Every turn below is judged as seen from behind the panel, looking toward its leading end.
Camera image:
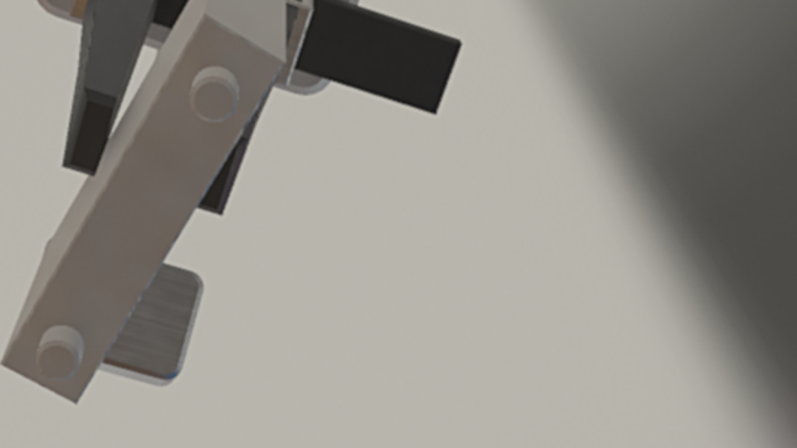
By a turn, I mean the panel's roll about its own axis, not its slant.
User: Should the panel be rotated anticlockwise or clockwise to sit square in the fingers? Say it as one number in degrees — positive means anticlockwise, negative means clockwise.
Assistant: -13
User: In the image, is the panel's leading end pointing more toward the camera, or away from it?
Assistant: toward
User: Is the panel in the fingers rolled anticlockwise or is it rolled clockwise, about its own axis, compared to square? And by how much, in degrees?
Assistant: anticlockwise, 13°
